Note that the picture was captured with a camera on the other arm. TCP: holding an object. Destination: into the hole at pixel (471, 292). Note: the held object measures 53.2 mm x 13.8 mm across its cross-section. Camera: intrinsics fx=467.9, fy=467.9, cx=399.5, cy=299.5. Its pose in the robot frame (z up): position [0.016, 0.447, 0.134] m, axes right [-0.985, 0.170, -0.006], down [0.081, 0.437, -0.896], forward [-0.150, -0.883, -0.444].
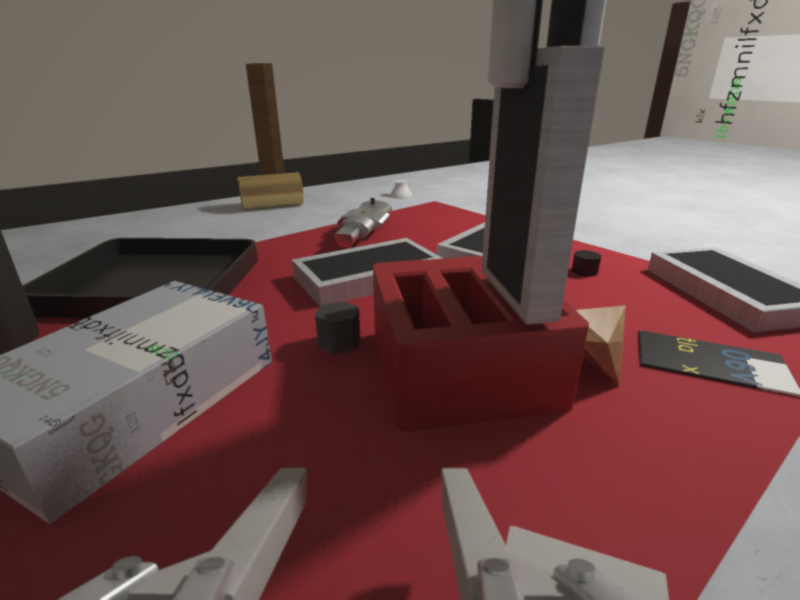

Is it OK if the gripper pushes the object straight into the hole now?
No. Shift the object 19.4 mm left and 4.7 mm farther from the camera. Then guide it straight in.

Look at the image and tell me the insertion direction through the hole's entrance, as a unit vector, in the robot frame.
[0.00, 0.00, -1.00]

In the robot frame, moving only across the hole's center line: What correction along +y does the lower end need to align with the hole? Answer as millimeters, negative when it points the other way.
-11.6

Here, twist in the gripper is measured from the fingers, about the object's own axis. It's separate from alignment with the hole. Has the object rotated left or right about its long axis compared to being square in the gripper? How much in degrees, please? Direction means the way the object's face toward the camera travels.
0°

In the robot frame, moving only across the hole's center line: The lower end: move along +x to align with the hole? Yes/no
yes

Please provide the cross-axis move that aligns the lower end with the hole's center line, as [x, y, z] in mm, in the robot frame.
[16.2, -11.6, 0.0]
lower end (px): [516, 294]
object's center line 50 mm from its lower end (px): [529, 178]
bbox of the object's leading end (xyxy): [482, 270, 558, 324]
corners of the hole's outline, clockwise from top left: [440, 270], [469, 268], [509, 319], [474, 322]
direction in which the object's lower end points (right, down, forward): [0.01, 0.90, 0.44]
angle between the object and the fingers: 0°
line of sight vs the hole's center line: 65°
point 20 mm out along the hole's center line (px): [474, 250]
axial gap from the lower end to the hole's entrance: 3.2 mm
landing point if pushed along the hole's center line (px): [515, 300]
